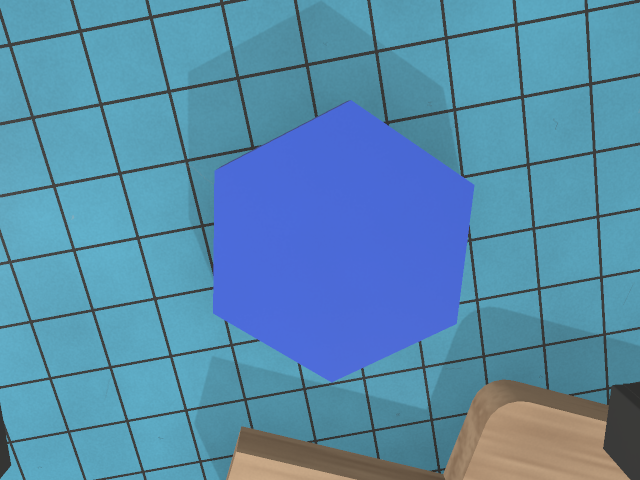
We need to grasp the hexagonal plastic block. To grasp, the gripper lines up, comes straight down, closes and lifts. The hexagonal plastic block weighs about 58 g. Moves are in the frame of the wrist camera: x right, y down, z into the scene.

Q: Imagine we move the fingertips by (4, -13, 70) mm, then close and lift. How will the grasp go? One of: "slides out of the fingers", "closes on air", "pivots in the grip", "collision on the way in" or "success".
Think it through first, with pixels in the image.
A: Open fingertips: (153, 308) and (498, 300)
Their height above the table: 6 mm
Way in: clear.
The fingers overlap it by 8 mm from their tips.
Width at the pads: 74 mm
Once gripped, the pads press on it head-on.
Weight: about 58 g
Center of mass: (339, 244), 19 mm horizontally from the middle of where it's gripped
The pads can hold that.
Answer: success

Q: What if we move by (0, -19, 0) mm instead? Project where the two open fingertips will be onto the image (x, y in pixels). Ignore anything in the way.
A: (7, 326) and (605, 313)
